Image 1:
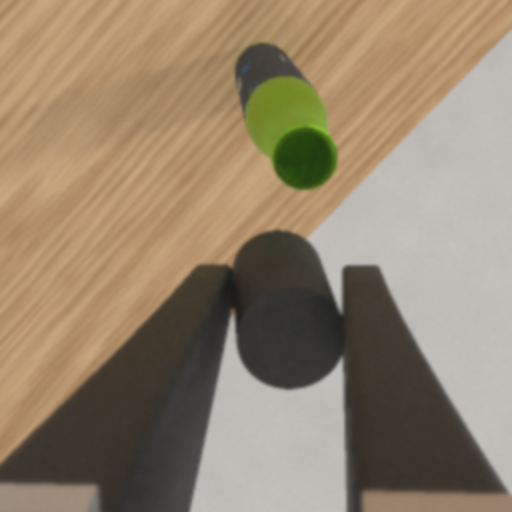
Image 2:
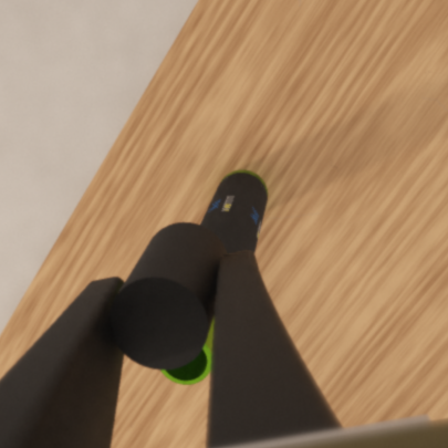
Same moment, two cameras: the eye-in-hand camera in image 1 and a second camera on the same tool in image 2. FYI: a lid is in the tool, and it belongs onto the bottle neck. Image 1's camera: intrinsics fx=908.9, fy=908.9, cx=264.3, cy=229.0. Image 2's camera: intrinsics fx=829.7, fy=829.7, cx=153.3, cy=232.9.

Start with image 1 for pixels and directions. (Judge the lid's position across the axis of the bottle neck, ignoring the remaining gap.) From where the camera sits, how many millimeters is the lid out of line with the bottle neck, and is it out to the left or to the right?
10 mm, to the left
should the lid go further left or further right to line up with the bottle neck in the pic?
further right
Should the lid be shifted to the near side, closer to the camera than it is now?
Yes
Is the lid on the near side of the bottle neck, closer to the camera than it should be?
No
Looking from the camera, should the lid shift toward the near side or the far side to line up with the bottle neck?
Near side
